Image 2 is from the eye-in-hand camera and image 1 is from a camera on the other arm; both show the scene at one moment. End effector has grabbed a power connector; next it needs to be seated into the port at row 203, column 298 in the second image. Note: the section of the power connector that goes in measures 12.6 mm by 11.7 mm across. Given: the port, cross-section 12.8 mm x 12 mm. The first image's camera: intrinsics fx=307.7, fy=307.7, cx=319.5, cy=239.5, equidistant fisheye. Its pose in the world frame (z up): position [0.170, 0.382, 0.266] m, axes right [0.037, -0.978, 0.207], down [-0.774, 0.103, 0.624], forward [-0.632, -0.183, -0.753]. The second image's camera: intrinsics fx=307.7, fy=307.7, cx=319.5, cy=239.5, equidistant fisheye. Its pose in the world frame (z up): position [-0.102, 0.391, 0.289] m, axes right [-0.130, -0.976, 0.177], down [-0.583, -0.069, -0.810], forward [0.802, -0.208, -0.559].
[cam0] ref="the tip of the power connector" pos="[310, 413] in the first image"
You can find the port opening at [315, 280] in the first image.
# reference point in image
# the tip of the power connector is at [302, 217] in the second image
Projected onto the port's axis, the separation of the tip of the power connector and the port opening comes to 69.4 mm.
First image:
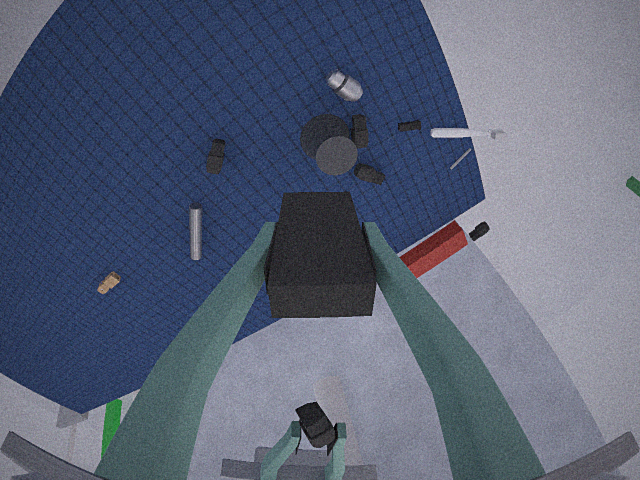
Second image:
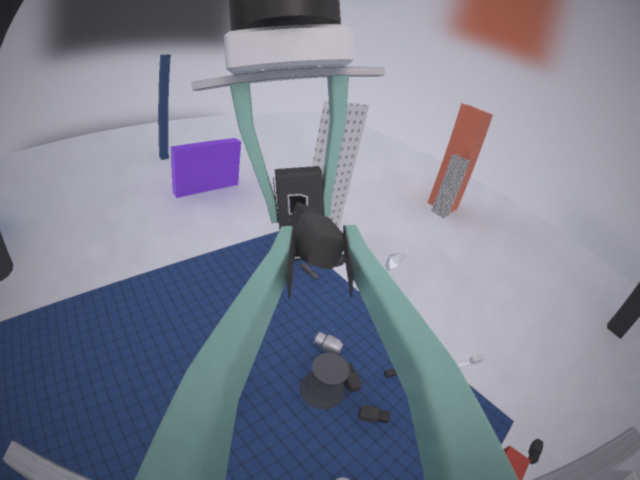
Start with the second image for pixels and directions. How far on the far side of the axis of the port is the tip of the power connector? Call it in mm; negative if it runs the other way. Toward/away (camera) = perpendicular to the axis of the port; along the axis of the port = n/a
-20.9

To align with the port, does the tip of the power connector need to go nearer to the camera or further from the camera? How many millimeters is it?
Further, 20.9 mm

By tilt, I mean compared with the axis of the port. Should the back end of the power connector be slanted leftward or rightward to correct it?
It should be slanted leftward.

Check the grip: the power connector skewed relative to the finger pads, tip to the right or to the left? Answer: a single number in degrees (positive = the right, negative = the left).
-17

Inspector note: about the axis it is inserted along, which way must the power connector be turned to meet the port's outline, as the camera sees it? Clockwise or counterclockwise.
counterclockwise

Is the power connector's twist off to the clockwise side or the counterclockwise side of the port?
clockwise

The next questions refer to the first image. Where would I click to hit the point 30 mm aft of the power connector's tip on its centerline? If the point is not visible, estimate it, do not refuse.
[320, 434]

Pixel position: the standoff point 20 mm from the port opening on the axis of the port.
[315, 316]

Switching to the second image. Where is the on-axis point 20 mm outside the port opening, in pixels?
[301, 215]

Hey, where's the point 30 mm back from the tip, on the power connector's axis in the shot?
[323, 248]

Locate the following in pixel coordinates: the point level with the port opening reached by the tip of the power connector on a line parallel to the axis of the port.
[291, 175]

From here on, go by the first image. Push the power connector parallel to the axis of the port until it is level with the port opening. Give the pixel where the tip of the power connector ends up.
[306, 319]
